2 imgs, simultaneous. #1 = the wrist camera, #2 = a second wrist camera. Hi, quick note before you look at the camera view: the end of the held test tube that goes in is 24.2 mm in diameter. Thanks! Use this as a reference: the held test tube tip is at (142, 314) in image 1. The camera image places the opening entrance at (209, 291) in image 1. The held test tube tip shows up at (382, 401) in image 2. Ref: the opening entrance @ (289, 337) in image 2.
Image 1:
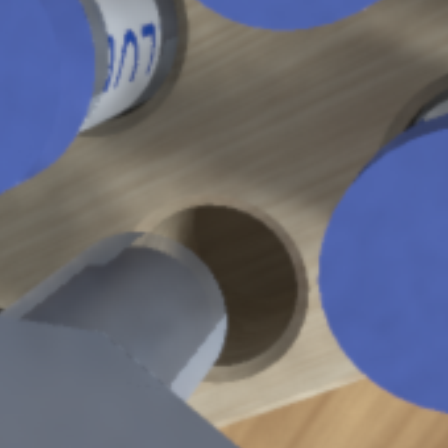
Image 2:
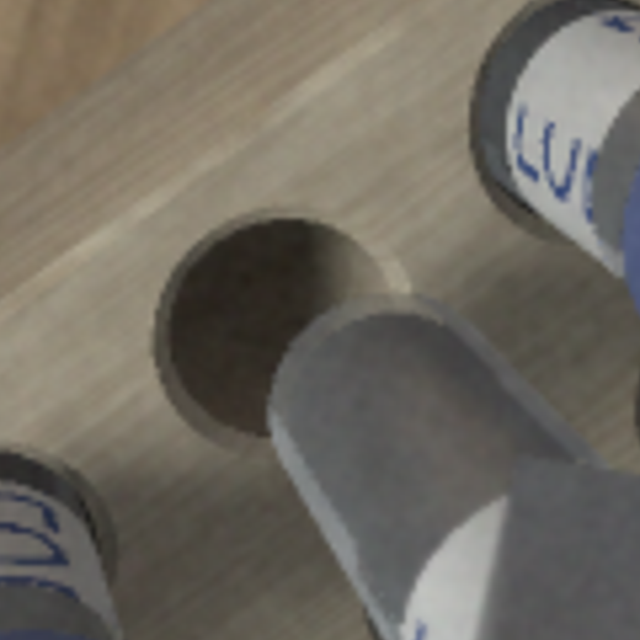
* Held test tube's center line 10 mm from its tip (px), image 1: (121, 336)
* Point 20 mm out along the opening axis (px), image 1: (175, 330)
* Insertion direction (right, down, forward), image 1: [0.40, -0.35, 0.85]
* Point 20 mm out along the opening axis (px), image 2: (337, 406)

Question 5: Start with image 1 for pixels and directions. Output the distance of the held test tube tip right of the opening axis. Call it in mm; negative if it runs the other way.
-5.3
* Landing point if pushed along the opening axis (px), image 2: (336, 339)
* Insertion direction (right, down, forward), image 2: [-0.39, -0.47, 0.79]
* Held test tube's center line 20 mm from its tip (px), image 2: (444, 482)
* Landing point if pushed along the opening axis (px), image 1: (176, 280)

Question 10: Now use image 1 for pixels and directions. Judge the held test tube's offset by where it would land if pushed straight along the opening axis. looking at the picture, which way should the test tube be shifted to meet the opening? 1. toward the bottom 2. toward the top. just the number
1

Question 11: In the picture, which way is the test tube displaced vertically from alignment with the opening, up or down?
Up
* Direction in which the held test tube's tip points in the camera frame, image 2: [-0.39, -0.47, 0.79]
